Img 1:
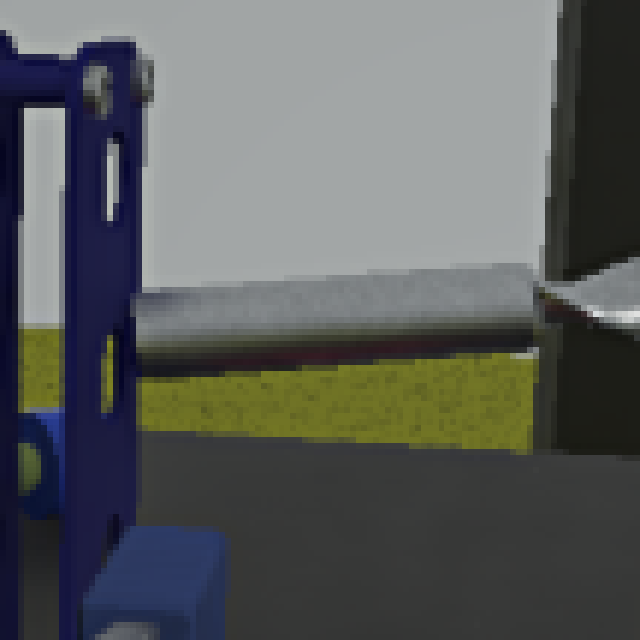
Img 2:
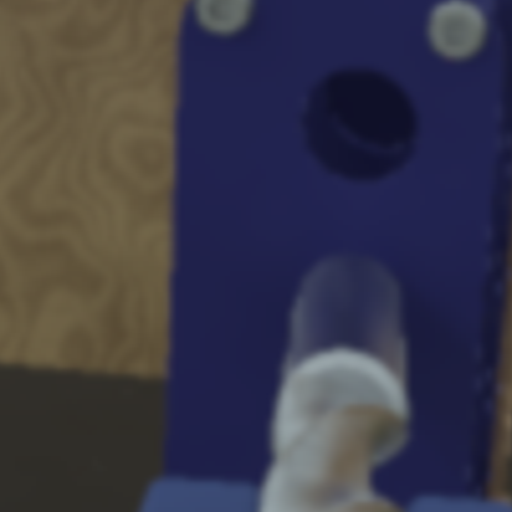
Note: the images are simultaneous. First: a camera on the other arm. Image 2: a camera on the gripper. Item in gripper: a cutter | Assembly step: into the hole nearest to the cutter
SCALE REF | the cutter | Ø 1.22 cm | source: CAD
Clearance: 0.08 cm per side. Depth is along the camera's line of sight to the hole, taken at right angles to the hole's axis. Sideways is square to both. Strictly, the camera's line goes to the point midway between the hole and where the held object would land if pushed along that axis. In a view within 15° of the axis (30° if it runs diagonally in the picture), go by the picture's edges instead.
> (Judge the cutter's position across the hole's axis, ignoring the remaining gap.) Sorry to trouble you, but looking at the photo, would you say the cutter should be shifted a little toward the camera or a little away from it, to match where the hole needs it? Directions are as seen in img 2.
away
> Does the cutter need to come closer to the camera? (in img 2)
No.
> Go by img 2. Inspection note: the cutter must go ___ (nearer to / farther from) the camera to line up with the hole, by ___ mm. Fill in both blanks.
Farther from, 5.2 mm
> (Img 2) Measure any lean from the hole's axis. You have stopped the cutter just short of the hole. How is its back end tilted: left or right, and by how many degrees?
Right, 5°
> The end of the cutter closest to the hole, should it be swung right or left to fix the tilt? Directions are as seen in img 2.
It should be swung right.
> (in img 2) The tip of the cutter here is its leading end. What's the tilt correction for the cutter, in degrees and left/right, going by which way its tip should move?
5° right
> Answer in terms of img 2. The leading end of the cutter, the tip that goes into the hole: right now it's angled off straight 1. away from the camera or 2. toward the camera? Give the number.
1
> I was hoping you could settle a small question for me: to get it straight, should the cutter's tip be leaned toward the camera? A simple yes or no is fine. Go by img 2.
Yes
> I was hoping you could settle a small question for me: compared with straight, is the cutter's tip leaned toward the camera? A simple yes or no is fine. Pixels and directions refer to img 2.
No
